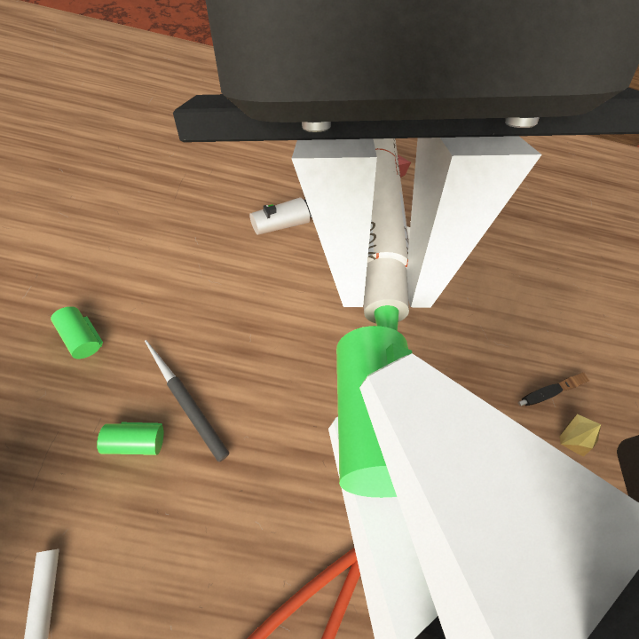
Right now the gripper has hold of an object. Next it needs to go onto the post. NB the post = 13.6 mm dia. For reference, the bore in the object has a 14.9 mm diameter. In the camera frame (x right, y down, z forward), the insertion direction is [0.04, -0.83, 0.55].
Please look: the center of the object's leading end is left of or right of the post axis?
Left
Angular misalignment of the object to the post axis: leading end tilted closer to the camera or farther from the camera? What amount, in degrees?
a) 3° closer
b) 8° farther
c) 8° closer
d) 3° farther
b
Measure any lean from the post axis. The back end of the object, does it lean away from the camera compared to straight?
No
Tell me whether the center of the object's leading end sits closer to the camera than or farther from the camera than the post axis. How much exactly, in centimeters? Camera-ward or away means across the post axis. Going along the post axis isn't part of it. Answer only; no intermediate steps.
0.0 cm
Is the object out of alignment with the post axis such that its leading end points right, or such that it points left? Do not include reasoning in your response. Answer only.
Left
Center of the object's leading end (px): [371, 348]
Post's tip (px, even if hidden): [388, 341]
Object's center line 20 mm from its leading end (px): [378, 418]
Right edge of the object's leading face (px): [407, 345]
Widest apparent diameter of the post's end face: 16 px
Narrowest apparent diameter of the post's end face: 8 px
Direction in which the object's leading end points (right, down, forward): [0.01, -0.74, 0.67]
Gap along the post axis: 0.1 cm
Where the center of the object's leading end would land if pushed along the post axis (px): [371, 343]
